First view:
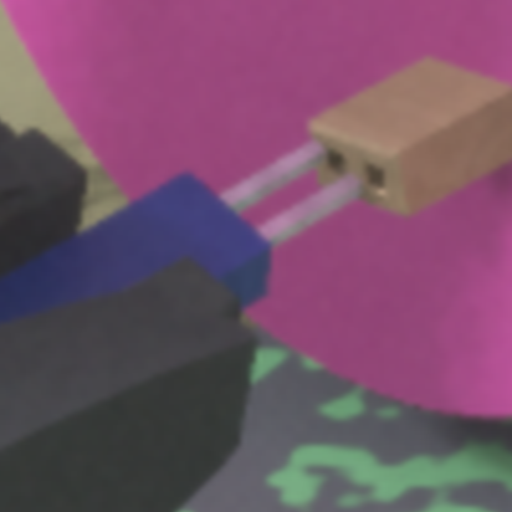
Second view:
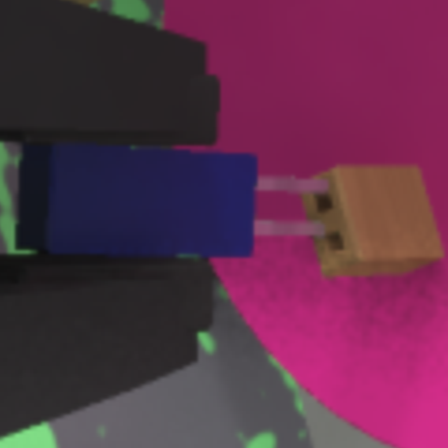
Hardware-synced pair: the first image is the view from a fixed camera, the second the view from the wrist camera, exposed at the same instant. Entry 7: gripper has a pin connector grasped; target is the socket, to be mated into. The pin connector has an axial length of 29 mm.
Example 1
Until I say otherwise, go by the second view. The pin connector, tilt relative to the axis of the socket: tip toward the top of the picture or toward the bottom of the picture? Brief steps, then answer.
Tip at (321, 207)
20 mm back along its center line: (128, 200)
If it were straight, that would be at (145, 210)
The difference has a component of 10.8 px toward the top of the picture
At about 13.41 px/mm, that's 10.8 / 13.41 = 0.8 mm
Its back end leans asin(0.8 / 20) = 2° that way, so its tip points toward the bottom of the picture
=> down

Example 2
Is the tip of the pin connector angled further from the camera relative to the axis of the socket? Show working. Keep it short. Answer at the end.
If it were straight, the pin connector would be seen about 41° from end-on
It's seen about 46° from end-on
Its back end leans 46 - 41 = 5° further from the camera, so its tip points nearer to the camera
=> no

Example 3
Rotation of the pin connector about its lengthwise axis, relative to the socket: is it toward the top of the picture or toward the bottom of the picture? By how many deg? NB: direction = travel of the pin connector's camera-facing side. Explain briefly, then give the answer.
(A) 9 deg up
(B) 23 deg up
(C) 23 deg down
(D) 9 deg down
Across its tip, its midline runs from (320, 235) to (323, 179)
Matched to the socket, that would run from (327, 234) to (316, 181)
So it's rolled about 23° toward the bottom of the picture
=> C
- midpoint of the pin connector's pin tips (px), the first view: (337, 167)
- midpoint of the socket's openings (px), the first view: (354, 171)
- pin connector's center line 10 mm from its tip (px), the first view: (218, 238)
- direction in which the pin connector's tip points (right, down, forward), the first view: [0.69, -0.53, 0.49]
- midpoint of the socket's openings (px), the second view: (327, 222)
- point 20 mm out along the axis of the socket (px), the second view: (151, 225)
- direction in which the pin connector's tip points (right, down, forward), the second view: [0.79, 0.04, 0.61]
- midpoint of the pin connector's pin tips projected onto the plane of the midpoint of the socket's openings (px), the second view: (324, 207)
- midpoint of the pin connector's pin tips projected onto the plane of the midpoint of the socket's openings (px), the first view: (340, 165)

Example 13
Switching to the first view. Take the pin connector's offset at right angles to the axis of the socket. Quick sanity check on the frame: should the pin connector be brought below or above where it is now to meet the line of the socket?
Below

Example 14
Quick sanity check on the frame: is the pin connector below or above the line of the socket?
Above

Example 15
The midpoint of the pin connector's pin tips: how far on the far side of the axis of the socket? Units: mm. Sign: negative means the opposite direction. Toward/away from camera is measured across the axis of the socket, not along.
+1.0

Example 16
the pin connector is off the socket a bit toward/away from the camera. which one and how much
away, 1.0 mm
